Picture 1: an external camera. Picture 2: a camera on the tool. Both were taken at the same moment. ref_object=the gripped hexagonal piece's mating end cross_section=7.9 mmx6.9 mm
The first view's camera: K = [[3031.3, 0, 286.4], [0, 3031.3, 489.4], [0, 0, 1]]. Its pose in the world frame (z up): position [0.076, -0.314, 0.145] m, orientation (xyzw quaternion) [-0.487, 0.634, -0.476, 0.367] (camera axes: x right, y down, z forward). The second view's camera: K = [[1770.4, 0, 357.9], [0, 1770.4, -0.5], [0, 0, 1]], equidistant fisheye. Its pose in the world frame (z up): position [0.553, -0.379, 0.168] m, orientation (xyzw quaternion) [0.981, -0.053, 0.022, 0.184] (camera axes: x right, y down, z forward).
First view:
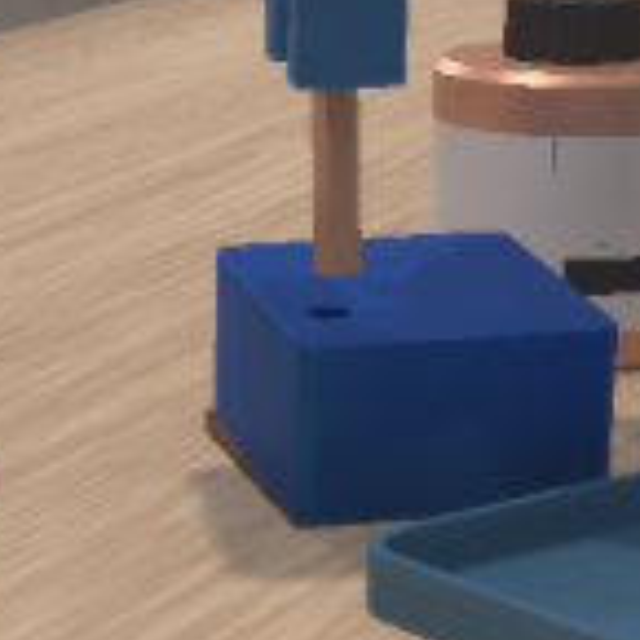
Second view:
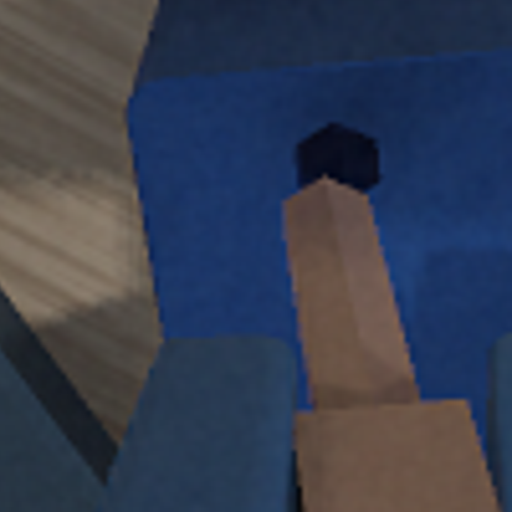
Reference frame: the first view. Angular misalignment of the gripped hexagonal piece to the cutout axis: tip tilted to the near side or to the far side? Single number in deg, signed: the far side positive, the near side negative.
-6
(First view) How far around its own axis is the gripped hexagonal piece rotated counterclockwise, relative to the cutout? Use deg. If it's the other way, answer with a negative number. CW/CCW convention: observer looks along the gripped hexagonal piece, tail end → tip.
-4
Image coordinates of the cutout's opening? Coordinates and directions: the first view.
[327, 312]
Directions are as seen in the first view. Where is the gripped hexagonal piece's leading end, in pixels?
[338, 271]
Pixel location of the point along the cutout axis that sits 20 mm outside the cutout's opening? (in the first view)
[330, 196]
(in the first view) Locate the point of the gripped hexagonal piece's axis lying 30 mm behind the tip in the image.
[334, 90]
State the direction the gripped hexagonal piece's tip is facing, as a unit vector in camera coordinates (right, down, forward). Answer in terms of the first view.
[0.02, 0.97, 0.23]
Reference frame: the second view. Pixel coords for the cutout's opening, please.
[337, 164]
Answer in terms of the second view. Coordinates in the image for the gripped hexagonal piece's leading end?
[326, 219]
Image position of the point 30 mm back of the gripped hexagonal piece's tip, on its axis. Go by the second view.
[368, 422]
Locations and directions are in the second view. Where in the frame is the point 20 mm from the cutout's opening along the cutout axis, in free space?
[332, 283]
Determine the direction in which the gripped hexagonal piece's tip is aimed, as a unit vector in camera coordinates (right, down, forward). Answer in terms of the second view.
[-0.11, -0.35, 0.93]
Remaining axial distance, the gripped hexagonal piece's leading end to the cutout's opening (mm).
7.3 mm
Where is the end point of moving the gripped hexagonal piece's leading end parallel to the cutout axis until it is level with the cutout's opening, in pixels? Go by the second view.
[328, 179]
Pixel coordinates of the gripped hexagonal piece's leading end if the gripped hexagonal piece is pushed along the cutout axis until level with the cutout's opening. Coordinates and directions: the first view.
[337, 313]
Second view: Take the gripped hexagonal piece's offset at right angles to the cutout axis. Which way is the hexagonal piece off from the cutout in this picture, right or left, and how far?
Left, 0.7 mm
